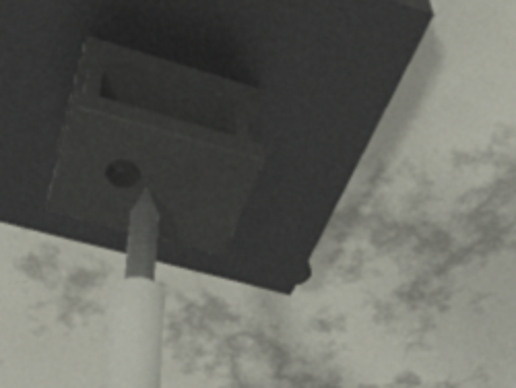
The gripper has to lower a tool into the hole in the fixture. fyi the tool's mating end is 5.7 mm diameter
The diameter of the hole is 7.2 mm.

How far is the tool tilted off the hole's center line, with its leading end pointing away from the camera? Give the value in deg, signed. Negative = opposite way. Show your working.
If it were straight, the tool would be seen about 36° from end-on
It's seen about 36° from end-on
Its tail end leans 36 - 36 = 0°
Final answer: 0
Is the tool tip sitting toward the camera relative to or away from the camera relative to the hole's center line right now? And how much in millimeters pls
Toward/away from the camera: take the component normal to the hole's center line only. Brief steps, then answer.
Leading end at [146, 190], hole at [123, 174]
Gap along the axis ≈ 0.1 mm
Pushed straight in, it lands at [146, 189]
Its miss has a component of 12.9 px away from the camera
Scale that way ≈ 3.96 px/mm
Offset = 12.9 / 3.96 = 3.3 mm
Final answer: away, 3.3 mm
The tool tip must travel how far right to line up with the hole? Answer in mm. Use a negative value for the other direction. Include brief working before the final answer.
Leading end at [146, 190], hole at [123, 174]
Gap along the axis ≈ 0.1 mm
Pushed straight in, it lands at [146, 189]
Its miss has a component of 25.0 px right
Scale that way ≈ 4.88 px/mm
Offset = 25.0 / 4.88 = 5.1 mm
Final answer: -5.1
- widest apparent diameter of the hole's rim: 35 px
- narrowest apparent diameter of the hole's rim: 29 px
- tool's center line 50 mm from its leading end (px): [132, 362]
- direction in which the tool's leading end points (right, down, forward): [-0.03, -0.71, 0.70]
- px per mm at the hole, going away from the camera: 4.0
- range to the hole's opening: 21.3 cm
